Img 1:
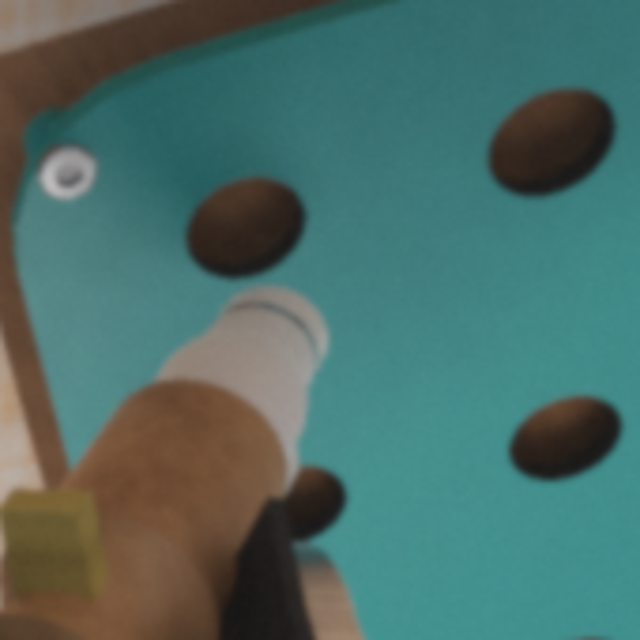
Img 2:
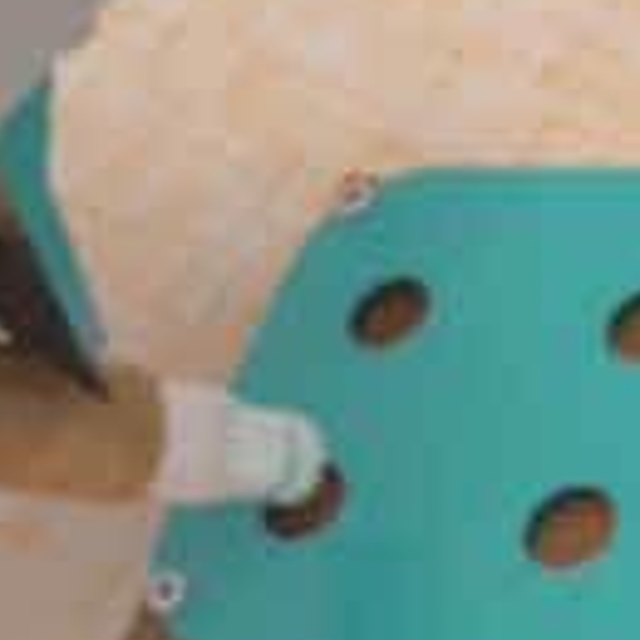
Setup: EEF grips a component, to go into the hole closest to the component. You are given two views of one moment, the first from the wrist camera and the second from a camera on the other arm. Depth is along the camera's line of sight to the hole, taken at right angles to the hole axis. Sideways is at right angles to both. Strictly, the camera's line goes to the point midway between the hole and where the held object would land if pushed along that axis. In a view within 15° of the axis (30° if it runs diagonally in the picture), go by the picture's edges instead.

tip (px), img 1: (272, 332)
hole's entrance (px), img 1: (245, 229)
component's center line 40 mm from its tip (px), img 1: (90, 627)
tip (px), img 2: (293, 459)
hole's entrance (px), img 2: (303, 500)
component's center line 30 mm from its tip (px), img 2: (20, 417)
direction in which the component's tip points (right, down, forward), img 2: [0.67, 0.05, 0.74]
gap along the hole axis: 8.5 mm
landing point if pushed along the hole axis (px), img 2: (335, 509)
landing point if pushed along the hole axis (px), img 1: (244, 273)
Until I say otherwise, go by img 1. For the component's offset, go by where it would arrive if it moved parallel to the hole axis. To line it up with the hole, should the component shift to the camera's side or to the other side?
the camera's side
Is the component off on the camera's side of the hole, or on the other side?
the other side
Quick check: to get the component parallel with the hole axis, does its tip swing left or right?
left
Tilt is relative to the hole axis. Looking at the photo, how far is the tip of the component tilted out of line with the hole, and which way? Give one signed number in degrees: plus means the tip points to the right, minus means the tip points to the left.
24°
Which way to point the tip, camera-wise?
Toward the camera.
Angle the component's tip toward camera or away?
toward
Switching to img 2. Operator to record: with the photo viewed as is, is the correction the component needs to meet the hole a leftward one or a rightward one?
Leftward
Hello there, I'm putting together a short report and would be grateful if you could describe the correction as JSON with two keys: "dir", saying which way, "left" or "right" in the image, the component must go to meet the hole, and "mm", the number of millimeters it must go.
{"dir": "left", "mm": 1.8}
